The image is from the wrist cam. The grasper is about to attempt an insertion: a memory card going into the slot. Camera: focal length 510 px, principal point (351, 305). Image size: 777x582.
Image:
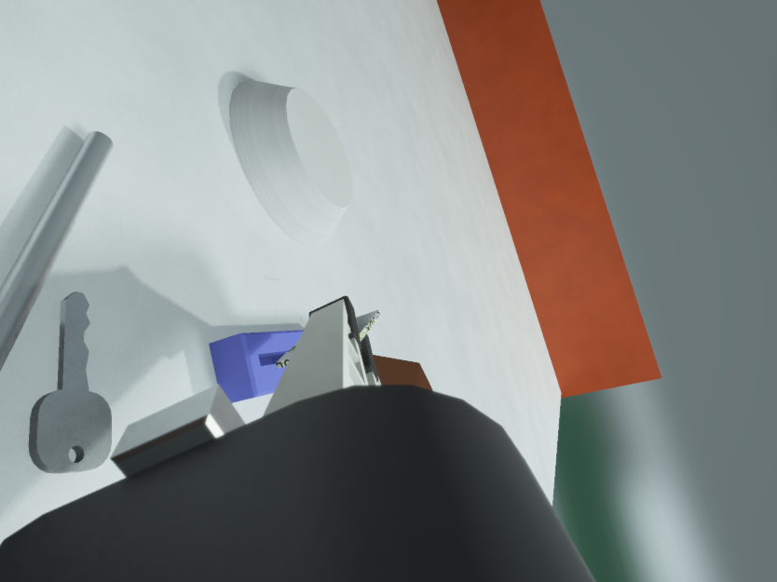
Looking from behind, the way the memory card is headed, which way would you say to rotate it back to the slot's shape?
Clockwise.
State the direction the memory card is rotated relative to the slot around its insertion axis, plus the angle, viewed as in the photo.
counterclockwise, 21.2°
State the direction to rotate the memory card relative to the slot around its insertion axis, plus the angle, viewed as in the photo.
clockwise, 21.2°
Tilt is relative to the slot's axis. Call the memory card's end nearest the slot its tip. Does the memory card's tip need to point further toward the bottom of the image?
No
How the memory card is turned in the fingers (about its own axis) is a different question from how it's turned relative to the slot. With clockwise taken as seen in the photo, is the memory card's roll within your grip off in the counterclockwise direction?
No
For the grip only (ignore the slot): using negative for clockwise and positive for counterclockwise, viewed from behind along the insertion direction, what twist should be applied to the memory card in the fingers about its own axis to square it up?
11.2°
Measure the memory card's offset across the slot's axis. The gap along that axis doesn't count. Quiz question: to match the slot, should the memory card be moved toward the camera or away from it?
Away from it
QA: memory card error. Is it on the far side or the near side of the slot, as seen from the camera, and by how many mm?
Near side, 5.6 mm
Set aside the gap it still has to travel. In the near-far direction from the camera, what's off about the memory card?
It's too near the camera.
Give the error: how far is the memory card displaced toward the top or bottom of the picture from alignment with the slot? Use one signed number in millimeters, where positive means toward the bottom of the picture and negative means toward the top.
-1.0 mm
